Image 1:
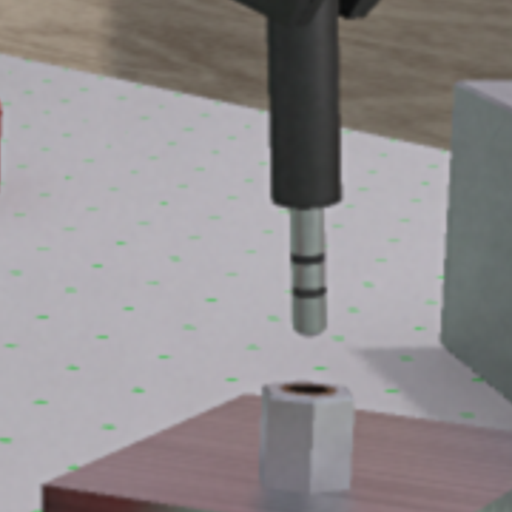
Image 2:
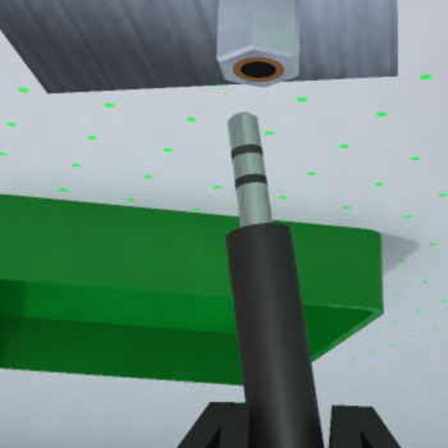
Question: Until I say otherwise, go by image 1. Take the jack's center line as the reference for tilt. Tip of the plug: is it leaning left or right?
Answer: Right.
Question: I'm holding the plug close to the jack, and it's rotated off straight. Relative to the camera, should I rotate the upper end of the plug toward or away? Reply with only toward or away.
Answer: away
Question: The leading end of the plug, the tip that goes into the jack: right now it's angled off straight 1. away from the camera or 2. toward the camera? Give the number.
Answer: 1
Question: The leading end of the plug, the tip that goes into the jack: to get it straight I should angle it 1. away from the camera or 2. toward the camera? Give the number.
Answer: 2
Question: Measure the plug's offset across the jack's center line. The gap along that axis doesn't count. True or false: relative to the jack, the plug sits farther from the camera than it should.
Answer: True
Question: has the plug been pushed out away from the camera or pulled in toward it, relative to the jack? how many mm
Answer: pushed out away from the camera, 2.1 mm
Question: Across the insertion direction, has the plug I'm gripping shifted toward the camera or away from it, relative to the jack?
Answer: It has shifted away from the camera.
